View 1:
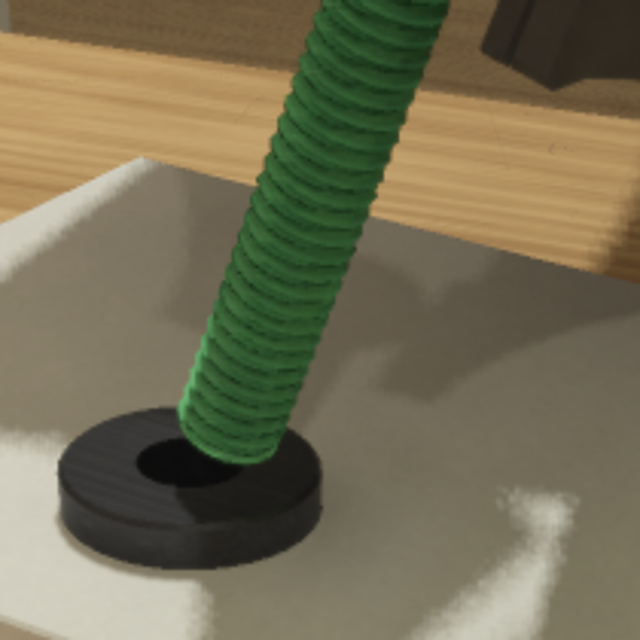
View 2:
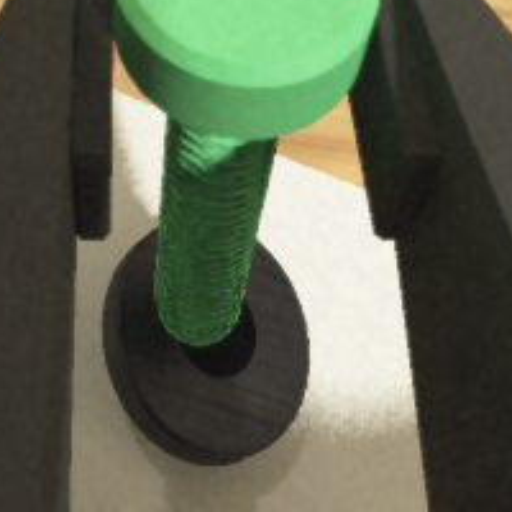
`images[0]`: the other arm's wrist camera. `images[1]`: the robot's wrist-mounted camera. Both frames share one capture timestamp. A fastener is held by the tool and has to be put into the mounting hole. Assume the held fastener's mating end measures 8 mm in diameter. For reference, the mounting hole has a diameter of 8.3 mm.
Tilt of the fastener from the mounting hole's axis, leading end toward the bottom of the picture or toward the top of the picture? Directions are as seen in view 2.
Down
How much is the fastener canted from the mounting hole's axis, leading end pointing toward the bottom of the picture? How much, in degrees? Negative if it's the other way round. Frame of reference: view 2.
3.3
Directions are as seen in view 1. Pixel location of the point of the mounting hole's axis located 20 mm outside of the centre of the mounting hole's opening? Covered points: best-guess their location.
(181, 201)
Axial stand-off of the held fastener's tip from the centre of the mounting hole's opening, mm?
4 mm
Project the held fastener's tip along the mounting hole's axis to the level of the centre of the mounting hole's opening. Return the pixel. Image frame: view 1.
(228, 475)
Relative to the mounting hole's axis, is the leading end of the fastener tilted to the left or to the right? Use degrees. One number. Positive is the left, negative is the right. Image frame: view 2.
-20.4
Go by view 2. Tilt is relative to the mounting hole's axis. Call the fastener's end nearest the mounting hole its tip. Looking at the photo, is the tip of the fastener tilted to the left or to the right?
To the right.
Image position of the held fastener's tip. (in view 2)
(197, 299)
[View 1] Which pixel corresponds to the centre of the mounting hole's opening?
(190, 462)
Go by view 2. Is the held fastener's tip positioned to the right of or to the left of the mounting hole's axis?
Left
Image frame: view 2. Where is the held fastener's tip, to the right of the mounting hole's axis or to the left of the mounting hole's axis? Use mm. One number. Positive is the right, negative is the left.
-3
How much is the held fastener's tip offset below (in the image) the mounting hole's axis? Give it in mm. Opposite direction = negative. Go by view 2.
-1
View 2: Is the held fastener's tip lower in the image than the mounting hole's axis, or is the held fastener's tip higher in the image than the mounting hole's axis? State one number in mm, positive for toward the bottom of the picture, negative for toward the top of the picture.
-1
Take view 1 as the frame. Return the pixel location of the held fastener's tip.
(227, 431)
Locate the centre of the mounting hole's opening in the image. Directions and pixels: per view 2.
(216, 326)
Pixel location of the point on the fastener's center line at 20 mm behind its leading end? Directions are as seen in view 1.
(311, 201)
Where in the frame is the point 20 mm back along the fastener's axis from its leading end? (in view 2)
(211, 200)
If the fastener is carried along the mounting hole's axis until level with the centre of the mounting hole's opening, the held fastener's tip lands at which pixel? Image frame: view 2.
(181, 310)
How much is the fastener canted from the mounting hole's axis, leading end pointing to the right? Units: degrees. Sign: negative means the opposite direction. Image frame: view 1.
-17.4
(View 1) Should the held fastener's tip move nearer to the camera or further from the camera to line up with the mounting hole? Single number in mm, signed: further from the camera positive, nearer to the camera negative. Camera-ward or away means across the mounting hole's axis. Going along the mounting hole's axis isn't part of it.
2
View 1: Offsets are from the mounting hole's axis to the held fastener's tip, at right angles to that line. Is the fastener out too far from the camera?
No
